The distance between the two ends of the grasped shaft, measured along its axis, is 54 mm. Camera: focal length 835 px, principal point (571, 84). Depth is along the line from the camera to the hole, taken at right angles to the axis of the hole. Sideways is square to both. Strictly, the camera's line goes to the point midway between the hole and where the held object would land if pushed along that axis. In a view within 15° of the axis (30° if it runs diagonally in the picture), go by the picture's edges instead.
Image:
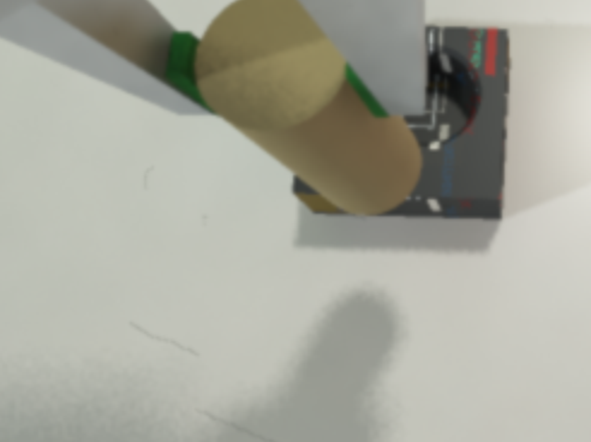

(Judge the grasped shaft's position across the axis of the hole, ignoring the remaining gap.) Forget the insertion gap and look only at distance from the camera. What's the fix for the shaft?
Move it away from the camera.

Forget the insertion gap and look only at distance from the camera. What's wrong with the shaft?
Too close to the camera.

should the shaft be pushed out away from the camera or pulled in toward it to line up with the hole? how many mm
pushed out away from the camera, 24 mm

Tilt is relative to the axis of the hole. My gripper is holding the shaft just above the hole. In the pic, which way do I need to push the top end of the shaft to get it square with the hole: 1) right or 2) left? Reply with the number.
1

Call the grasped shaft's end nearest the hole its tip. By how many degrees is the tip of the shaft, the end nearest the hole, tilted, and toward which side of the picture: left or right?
2.6° to the right

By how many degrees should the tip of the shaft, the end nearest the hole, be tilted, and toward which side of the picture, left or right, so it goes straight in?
2.6° to the left

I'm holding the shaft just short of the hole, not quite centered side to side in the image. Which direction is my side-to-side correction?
Rightward.

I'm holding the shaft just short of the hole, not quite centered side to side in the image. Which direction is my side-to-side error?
Leftward.
